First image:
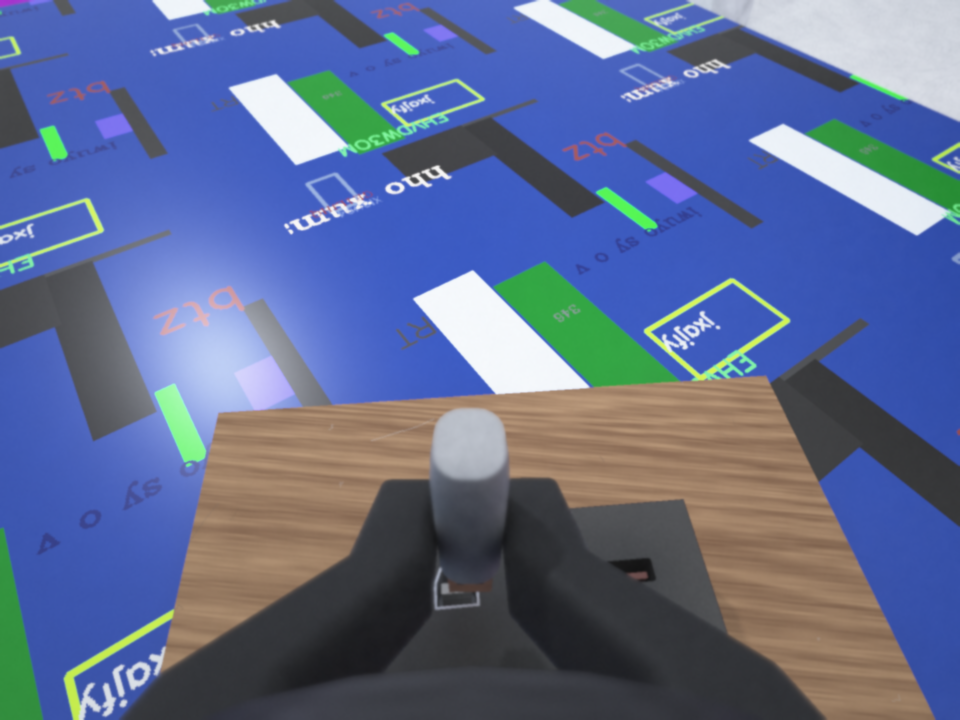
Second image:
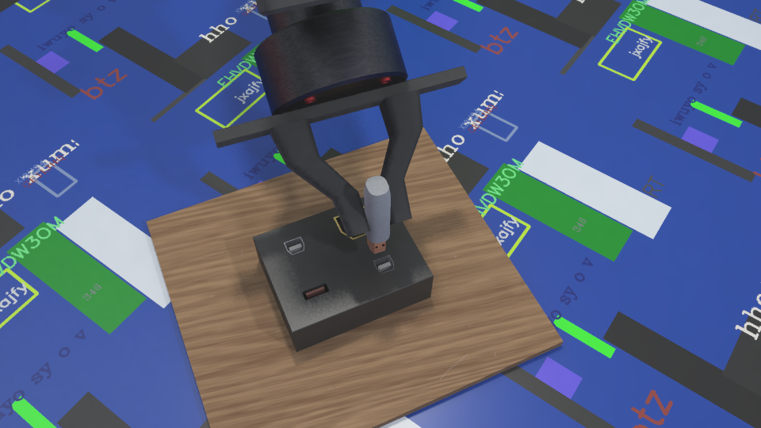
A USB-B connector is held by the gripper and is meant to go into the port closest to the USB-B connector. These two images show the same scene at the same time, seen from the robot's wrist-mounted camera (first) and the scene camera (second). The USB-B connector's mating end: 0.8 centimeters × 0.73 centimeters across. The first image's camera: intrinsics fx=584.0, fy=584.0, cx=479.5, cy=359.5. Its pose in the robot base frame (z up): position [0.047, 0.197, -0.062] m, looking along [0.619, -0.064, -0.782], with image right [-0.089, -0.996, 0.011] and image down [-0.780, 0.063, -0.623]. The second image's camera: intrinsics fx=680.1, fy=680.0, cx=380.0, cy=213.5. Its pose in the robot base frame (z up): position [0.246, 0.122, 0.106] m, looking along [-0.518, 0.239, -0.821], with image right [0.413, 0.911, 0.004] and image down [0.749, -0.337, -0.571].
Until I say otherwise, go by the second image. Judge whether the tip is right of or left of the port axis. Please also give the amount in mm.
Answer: left, 3.7 mm
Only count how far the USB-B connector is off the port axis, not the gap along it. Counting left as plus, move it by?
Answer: -3.7 mm
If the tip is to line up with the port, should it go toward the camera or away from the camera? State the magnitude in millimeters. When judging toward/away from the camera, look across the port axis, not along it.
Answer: toward, 1.1 mm
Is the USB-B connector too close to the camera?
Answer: No.
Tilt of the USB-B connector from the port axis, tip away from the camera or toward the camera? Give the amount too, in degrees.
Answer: 0 degrees
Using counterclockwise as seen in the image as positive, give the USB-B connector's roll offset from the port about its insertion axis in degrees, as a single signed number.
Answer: -4
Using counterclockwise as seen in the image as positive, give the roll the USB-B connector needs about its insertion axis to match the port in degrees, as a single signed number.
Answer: 4
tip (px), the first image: (470,572)
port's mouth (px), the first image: (456,586)
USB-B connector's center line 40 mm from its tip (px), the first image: (469,475)
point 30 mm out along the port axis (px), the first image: (452,532)
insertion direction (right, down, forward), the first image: [-0.01, 0.62, 0.78]
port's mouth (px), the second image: (384,264)
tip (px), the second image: (377,246)
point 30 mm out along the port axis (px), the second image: (385,232)
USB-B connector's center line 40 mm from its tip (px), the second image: (377,198)
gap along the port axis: 15.5 mm
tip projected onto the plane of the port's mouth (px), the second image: (377,262)
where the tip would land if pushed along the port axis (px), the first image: (470,597)
